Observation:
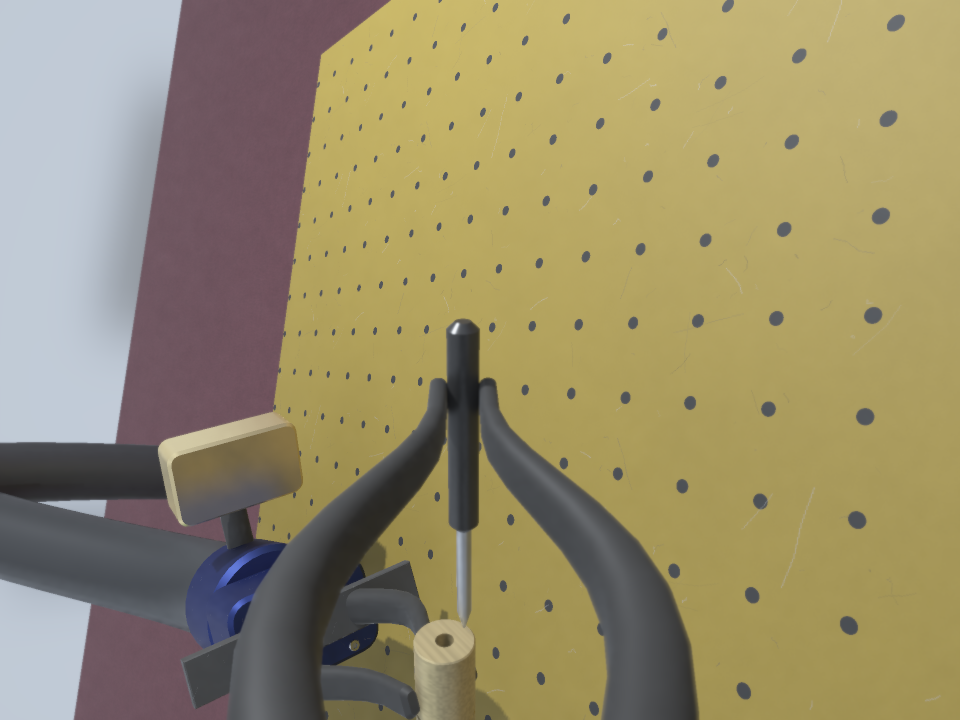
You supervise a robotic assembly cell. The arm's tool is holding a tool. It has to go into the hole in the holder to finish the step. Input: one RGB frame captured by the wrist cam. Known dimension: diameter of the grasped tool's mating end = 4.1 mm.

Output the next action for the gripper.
Move the tool 0.006 m left. Then slide it straight in.
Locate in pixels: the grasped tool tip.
(464, 627)
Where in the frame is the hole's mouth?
(444, 640)
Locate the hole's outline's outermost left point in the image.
(435, 640)
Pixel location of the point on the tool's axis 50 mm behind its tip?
(463, 474)
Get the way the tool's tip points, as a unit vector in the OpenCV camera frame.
[0.00, 0.94, 0.35]
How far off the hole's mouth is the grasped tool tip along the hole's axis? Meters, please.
0.005 m
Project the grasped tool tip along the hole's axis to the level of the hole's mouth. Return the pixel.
(464, 640)
